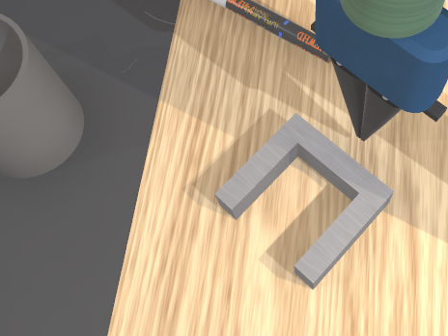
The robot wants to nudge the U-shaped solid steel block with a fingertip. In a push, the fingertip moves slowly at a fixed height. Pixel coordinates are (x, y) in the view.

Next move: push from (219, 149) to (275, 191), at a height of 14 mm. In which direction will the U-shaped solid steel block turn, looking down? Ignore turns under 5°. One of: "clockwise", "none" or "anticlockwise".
anticlockwise
